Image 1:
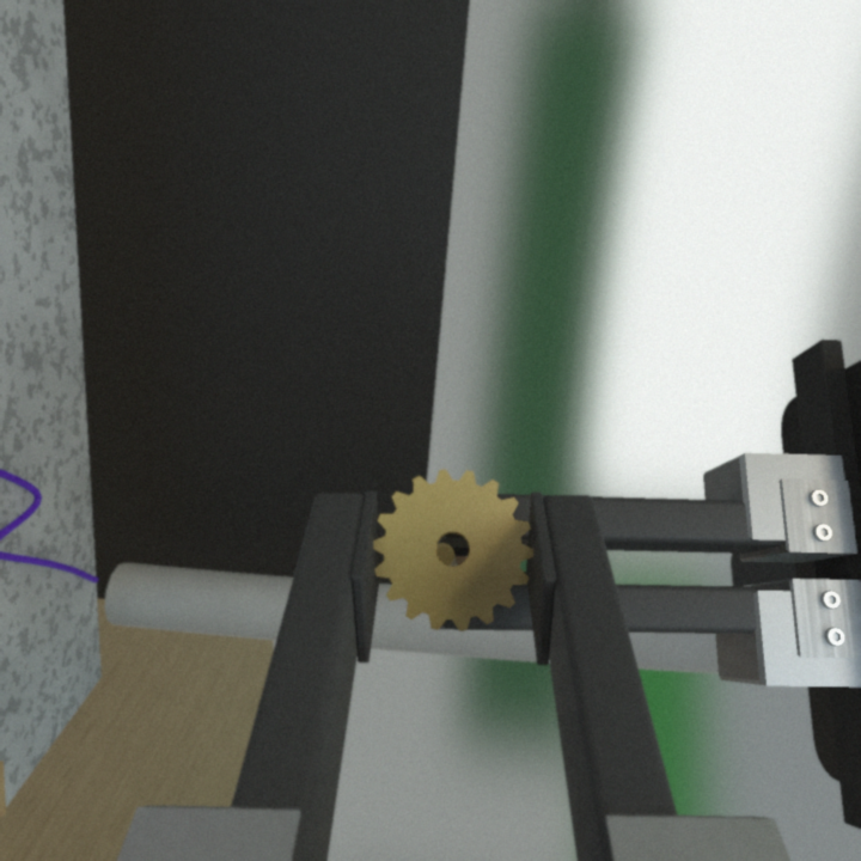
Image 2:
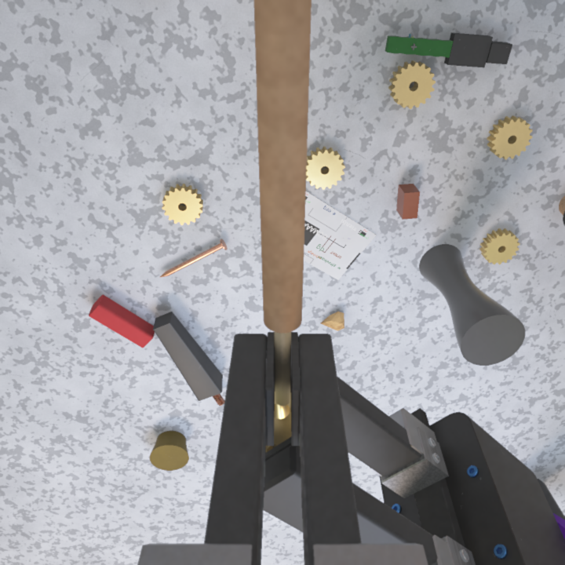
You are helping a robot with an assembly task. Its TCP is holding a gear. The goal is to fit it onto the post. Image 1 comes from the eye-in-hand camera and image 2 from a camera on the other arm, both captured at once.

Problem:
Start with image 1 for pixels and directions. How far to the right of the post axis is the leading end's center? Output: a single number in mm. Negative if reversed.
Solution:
+2
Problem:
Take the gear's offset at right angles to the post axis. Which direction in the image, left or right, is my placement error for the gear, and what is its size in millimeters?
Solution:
Right, 2 mm
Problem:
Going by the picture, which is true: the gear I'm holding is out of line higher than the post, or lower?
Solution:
higher
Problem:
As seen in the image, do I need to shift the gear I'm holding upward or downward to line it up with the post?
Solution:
downward
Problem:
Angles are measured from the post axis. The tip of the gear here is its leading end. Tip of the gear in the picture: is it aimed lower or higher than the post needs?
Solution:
higher
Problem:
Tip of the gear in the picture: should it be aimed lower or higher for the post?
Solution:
lower
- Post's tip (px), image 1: (442, 554)
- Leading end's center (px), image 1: (452, 549)
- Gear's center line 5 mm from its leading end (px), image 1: (452, 549)
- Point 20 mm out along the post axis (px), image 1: (436, 543)
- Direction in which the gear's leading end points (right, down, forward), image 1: [0.03, 0.17, 0.99]
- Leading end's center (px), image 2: (279, 410)
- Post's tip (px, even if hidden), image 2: (282, 401)
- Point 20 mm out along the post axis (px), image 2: (282, 438)
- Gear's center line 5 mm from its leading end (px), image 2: (281, 420)
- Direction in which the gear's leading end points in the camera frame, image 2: [-0.09, -0.82, -0.57]
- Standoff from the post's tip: 2 mm
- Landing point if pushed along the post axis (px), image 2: (279, 407)
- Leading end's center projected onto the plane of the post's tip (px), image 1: (453, 550)
